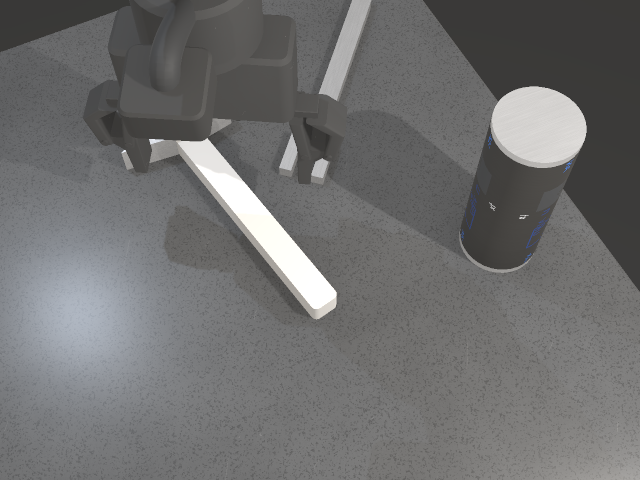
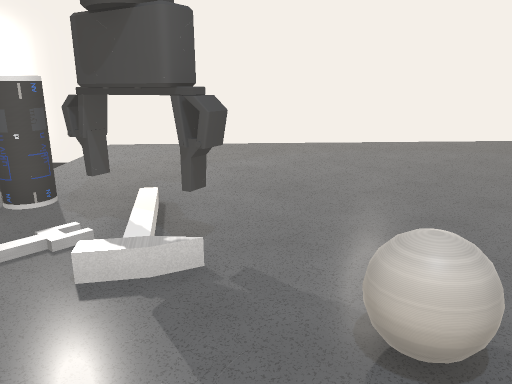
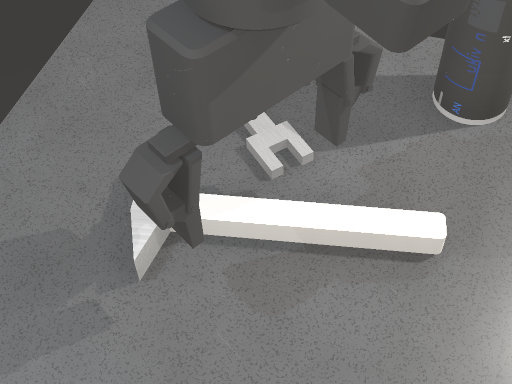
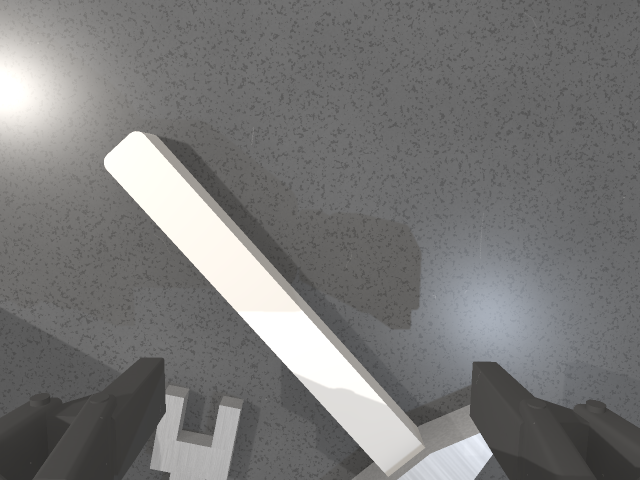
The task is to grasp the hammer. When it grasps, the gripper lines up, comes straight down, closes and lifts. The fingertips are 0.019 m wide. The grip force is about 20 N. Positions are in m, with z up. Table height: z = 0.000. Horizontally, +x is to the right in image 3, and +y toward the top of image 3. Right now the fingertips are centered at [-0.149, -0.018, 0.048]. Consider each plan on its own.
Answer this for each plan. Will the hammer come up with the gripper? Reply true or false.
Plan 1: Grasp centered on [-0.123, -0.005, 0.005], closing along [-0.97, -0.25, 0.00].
false
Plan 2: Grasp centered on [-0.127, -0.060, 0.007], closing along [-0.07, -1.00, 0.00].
false
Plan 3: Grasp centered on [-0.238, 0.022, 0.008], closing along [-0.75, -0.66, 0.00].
false
